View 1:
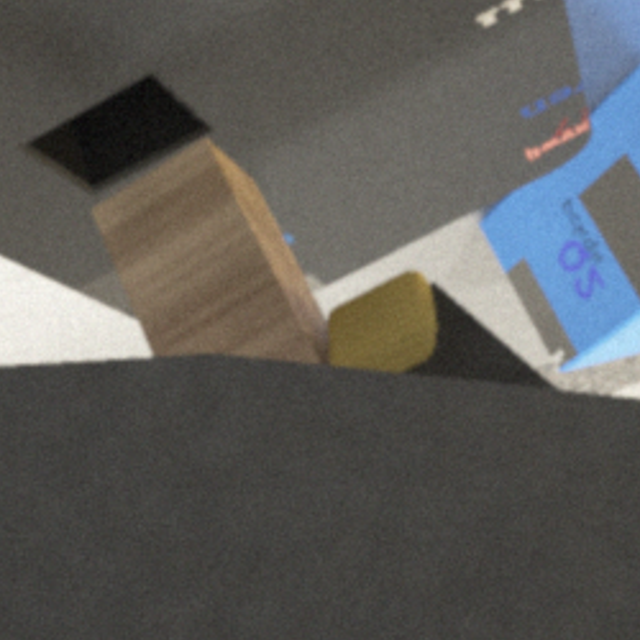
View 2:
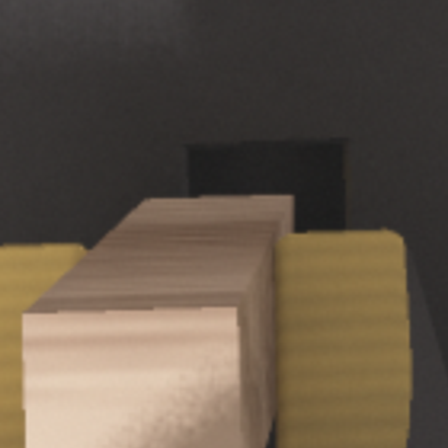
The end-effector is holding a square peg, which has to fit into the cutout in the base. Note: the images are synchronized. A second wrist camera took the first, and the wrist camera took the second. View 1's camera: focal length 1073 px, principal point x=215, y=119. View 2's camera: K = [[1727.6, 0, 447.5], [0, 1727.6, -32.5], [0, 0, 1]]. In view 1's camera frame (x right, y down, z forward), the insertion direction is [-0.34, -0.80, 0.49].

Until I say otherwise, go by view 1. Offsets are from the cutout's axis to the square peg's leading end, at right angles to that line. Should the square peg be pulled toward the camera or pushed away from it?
pushed

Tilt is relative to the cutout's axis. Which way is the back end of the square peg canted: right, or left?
It's canted right.

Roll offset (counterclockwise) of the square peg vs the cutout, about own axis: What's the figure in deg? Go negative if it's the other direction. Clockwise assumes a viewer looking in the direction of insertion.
0

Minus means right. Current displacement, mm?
-2.5 mm

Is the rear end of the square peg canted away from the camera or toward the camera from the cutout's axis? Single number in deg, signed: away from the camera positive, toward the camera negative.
-1
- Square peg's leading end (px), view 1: x=175, y=194
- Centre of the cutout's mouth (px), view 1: x=120, y=138
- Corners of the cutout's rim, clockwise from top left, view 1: x=26, y=147, x=150, y=77, x=207, y=130, x=94, y=192
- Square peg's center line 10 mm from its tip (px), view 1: x=229, y=308
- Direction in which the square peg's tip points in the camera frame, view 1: [-0.40, -0.77, 0.50]
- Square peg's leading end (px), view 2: x=221, y=270
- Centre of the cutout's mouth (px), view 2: x=267, y=225
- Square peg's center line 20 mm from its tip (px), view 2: x=181, y=335
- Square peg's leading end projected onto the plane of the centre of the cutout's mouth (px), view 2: x=225, y=250
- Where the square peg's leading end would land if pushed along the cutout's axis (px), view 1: x=144, y=112
